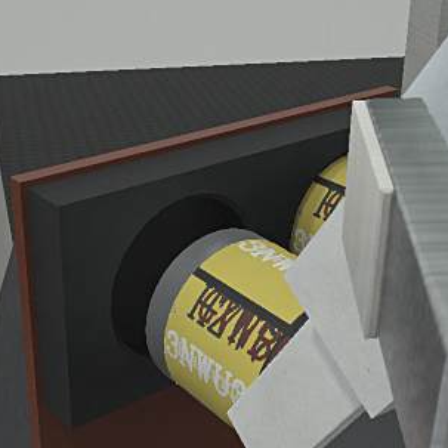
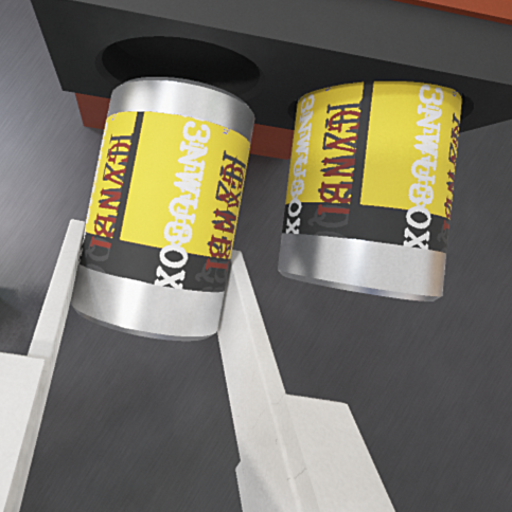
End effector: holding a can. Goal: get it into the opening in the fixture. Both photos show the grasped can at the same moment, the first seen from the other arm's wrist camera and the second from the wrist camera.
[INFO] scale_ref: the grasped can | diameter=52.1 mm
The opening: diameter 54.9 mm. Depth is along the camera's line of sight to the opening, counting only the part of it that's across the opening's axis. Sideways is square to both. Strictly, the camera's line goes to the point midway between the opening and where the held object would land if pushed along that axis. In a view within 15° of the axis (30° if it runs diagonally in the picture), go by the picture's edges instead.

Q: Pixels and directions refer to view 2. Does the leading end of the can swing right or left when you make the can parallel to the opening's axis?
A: Left
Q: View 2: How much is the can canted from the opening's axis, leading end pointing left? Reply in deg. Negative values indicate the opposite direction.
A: -3
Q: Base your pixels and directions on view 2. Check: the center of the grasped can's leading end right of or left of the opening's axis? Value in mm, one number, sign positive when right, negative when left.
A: +2.8
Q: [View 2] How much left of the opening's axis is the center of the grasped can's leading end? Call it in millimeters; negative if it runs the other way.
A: -2.8
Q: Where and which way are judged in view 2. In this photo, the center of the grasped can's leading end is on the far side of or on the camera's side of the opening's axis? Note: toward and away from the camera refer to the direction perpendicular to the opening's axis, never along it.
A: Far side
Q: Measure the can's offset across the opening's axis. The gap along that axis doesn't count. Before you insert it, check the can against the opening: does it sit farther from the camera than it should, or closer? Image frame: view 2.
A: Farther
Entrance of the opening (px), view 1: (189, 282)
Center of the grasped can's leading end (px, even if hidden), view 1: (212, 304)
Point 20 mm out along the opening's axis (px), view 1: (230, 307)
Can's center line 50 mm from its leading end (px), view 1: (320, 377)
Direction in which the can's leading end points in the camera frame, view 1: [-0.59, -0.34, 0.73]
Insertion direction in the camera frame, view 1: [-0.63, -0.33, 0.70]
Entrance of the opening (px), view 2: (178, 78)
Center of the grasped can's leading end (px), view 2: (183, 105)
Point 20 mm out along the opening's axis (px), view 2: (171, 134)
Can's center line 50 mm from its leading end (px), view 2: (157, 240)
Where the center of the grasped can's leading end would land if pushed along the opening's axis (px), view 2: (185, 86)
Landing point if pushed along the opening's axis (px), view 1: (198, 295)
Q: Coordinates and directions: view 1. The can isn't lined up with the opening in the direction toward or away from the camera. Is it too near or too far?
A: Too far
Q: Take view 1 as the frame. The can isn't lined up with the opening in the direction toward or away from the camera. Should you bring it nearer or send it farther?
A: Nearer
